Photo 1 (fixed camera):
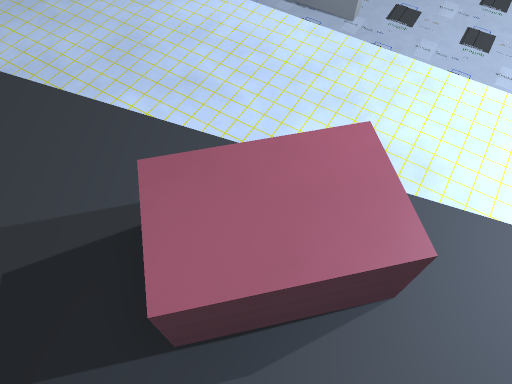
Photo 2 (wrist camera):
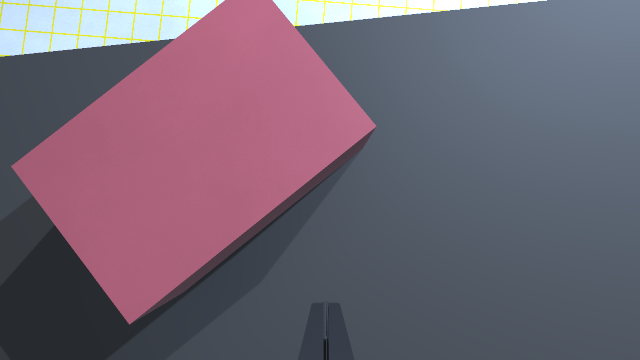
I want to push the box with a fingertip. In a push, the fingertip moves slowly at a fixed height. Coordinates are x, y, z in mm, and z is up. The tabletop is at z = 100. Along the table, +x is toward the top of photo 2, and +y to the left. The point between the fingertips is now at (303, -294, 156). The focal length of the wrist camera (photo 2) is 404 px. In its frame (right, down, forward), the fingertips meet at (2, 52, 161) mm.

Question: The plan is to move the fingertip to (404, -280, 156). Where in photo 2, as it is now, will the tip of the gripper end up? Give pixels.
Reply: (292, 63)

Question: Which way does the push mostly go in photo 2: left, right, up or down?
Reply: up

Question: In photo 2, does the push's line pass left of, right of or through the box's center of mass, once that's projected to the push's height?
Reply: Right of it

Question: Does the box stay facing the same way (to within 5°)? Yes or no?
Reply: No

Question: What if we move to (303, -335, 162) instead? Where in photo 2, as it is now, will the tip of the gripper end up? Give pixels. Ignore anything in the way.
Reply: (433, 315)

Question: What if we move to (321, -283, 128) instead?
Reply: (301, 257)

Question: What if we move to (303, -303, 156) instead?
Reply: (349, 311)
